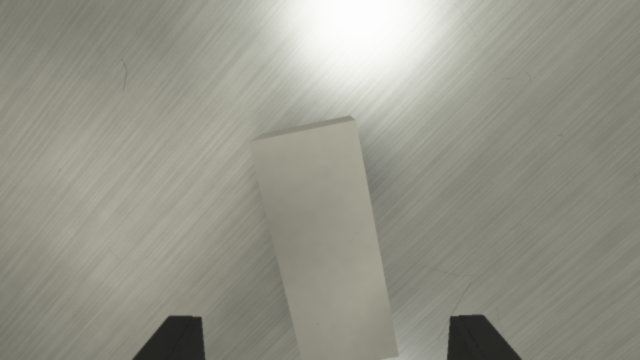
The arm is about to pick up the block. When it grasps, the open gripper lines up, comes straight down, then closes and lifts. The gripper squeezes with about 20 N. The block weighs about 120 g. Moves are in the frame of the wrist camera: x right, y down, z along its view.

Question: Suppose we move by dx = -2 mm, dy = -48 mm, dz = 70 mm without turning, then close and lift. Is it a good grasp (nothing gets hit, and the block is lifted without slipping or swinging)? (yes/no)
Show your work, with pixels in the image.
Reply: Open fingertips: [249, 169] and [389, 168]
Their height above the table: 9 mm
Way in: clear.
The fingers overlap it by 24 mm from their tips.
Width at the pads: 43 mm
Once gripped, the pads press on it about 10° from head-on.
Weight: about 120 g
Center of mass: [328, 240], 31 mm horizontally from the middle of where it's gripped
The pads can hold that.
Answer: yes

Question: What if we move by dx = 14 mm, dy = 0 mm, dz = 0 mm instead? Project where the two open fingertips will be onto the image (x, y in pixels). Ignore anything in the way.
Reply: [260, 351] and [502, 351]

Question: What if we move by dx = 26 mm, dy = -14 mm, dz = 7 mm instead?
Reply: [309, 288] and [535, 287]

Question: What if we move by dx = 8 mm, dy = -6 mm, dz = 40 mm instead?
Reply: [262, 284] and [432, 284]
